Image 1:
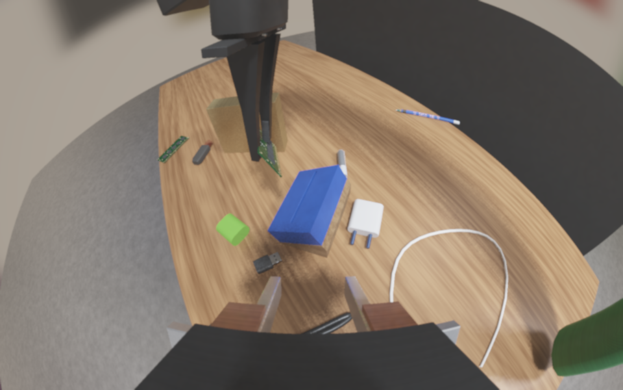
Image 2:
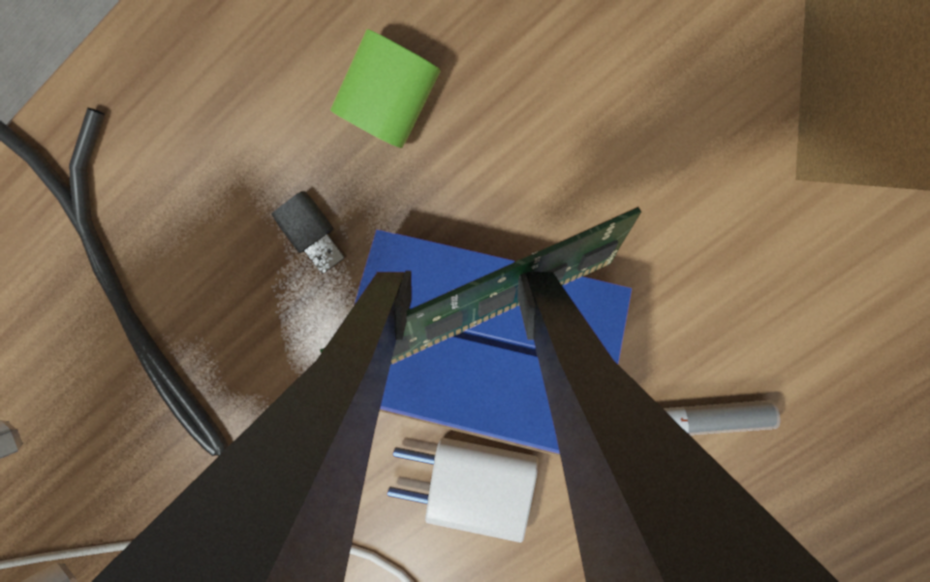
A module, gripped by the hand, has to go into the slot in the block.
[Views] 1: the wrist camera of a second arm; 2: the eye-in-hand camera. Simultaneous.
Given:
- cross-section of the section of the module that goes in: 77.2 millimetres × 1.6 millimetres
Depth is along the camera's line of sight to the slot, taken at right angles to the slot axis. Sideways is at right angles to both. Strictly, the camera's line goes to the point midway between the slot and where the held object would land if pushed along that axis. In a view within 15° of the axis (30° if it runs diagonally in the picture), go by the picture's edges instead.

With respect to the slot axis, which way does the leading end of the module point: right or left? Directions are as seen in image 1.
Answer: right
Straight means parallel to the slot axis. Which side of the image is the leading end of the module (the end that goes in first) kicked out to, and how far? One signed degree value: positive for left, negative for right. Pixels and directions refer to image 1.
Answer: -3°
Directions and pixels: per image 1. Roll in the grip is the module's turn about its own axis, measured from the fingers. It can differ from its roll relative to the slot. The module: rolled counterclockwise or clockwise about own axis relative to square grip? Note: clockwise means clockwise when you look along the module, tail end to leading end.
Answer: counterclockwise
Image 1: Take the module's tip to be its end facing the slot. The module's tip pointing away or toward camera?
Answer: toward
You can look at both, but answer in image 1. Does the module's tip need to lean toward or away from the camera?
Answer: It needs to lean away from the camera.
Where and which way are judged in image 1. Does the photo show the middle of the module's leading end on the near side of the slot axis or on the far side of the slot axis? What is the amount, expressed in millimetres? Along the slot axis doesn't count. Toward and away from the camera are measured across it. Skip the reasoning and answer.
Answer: near side, 7 mm
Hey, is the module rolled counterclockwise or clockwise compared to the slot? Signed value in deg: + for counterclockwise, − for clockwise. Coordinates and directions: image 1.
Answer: 39
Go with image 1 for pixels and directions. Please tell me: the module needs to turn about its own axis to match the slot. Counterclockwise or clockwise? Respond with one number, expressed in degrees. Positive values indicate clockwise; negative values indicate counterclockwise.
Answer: 39
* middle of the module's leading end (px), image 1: [278, 160]
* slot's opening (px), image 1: [304, 194]
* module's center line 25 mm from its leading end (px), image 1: [262, 142]
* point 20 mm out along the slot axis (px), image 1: [295, 183]
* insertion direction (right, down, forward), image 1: [0.50, 0.64, 0.58]
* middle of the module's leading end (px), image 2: [482, 319]
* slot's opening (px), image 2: [492, 341]
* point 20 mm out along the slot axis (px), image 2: [494, 330]
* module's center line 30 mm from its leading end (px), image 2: [487, 279]
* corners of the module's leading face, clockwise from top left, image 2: [350, 376], [602, 261], [605, 265], [353, 382]
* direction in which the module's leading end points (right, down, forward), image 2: [-0.01, 0.34, 0.94]
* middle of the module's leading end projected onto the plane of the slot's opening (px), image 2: [477, 354]
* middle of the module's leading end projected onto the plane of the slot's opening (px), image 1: [307, 197]
